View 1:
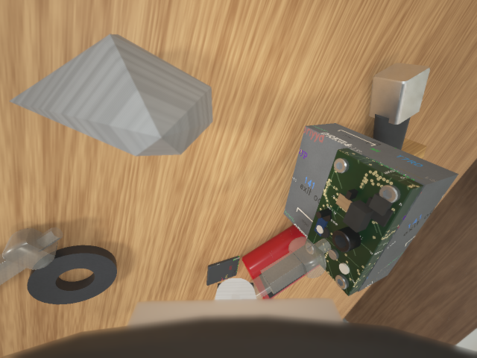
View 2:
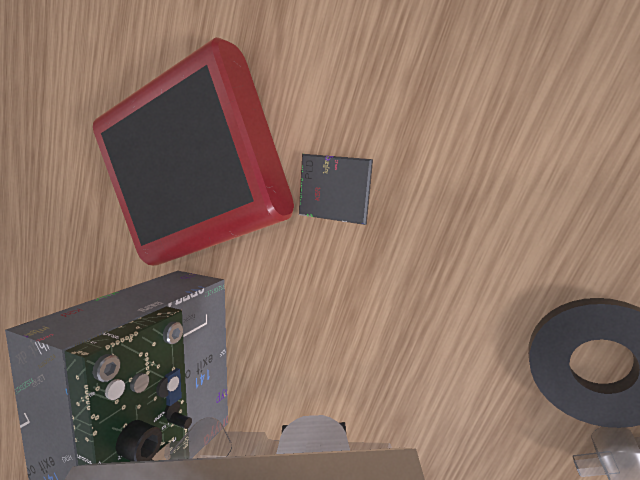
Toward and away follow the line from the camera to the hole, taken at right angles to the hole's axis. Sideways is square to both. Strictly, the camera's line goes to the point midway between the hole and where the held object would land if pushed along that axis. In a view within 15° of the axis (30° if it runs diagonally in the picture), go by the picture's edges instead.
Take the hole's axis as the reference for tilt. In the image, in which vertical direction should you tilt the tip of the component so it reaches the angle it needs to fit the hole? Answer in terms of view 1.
Down
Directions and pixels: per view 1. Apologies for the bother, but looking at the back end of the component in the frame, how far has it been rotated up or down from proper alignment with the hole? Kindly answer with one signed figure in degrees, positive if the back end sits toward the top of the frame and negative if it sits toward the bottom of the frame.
-9°
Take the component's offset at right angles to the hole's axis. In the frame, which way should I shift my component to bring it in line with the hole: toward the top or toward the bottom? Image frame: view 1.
bottom
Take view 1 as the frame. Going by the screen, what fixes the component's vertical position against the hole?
Bring it lower
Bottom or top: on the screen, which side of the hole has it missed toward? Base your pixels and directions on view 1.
top
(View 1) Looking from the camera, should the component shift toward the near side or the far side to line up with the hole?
Near side
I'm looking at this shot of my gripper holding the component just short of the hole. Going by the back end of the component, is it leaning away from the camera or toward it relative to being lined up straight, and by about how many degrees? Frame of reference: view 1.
Away from the camera, 17°
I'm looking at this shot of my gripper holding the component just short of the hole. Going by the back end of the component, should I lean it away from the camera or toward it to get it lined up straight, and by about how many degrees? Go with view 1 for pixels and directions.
Toward the camera, 17°
